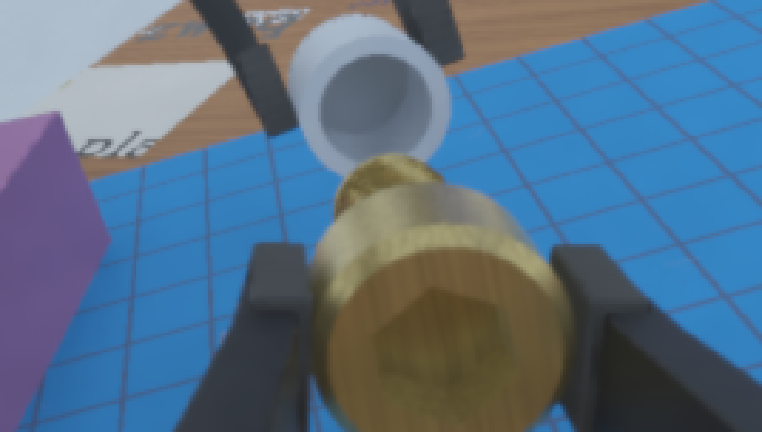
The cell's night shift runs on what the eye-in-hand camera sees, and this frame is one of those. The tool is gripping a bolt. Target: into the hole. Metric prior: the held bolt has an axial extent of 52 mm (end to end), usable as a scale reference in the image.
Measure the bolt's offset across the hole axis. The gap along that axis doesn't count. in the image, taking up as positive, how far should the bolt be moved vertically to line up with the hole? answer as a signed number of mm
+10 mm

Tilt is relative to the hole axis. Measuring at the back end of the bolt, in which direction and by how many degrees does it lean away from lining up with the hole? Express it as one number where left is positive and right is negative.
+4°

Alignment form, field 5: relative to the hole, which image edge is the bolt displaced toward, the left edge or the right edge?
Left edge

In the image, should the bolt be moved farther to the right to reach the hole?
Yes

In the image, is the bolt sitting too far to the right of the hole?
No
